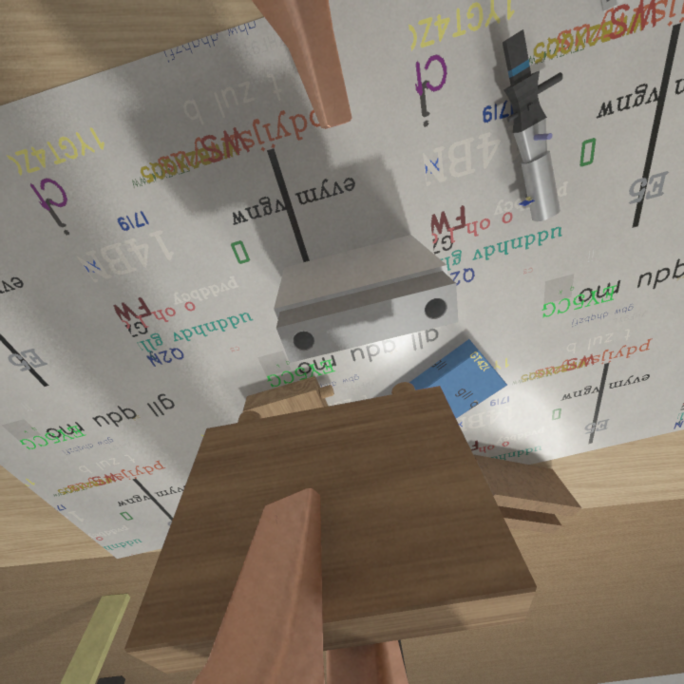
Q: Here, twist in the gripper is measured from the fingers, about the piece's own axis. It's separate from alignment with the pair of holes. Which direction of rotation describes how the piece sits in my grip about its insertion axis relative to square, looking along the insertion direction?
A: Clockwise
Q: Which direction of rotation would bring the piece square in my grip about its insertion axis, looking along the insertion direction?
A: Counterclockwise
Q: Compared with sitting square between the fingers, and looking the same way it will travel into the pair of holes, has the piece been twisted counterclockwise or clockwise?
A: clockwise
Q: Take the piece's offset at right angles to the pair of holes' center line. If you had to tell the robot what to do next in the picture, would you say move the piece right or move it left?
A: I'd say move it right.
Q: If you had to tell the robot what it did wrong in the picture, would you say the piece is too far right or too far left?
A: I'd say it's too far left.
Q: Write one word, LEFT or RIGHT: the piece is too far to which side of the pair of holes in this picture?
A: LEFT
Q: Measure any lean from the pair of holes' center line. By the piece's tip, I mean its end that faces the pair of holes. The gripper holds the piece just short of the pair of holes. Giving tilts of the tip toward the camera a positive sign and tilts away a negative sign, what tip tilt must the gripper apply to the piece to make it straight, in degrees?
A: -3°
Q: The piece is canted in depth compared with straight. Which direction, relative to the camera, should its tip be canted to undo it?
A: Away from the camera
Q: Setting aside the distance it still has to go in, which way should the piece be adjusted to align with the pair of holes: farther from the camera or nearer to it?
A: Nearer
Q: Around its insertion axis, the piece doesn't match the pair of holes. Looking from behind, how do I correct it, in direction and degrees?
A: Counter-clockwise by 3°
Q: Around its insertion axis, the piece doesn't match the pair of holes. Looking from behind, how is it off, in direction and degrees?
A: Clockwise by 3°
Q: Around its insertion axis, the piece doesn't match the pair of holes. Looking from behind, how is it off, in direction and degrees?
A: Clockwise by 3°
